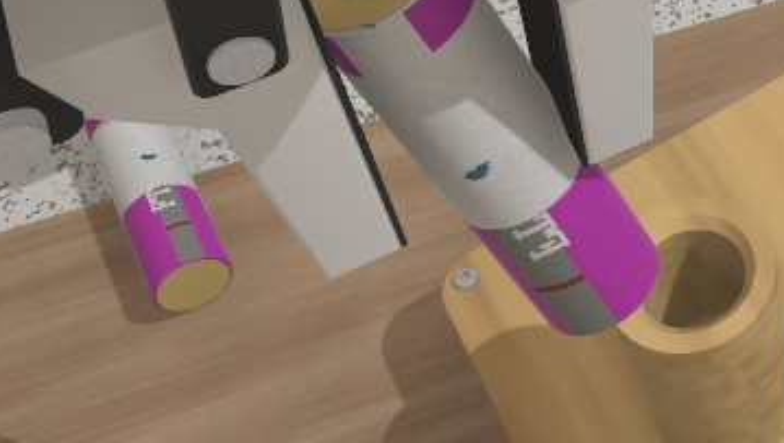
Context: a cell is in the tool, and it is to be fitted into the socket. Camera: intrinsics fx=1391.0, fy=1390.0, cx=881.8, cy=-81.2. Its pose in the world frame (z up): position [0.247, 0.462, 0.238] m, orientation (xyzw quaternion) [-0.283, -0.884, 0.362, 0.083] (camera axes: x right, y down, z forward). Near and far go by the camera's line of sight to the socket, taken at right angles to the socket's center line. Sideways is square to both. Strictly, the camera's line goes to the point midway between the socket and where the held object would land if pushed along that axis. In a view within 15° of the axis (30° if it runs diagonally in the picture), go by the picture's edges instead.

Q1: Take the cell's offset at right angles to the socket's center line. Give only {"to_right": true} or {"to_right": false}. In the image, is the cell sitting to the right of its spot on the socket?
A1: {"to_right": false}

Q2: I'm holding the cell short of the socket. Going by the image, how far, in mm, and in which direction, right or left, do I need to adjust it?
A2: 10.7 mm, right

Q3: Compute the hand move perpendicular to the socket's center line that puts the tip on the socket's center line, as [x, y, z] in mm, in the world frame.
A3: [-14.3, -18.1, 0.0]

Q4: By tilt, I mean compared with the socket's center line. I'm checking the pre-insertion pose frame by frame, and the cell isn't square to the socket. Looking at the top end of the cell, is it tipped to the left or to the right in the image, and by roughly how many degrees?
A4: To the left, about 10°

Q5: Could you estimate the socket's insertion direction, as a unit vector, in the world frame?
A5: [0.00, 0.00, -1.00]

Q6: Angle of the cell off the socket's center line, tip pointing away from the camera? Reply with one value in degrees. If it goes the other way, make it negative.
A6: -10

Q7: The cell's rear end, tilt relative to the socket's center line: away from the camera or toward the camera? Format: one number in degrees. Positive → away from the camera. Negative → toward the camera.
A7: 10

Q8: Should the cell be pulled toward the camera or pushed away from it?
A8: pushed

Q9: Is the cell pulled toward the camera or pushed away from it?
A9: pulled

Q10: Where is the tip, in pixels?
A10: (600, 280)

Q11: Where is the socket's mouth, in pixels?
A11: (689, 272)

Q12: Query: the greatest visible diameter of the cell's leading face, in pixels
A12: 133

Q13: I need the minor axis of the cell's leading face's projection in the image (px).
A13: 92

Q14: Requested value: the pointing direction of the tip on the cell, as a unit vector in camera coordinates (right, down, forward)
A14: [0.28, 0.72, 0.64]

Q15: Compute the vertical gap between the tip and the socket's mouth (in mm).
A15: 39.3

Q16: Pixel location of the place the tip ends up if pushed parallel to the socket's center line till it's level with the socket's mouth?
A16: (660, 427)

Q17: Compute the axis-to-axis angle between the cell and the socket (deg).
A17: 14
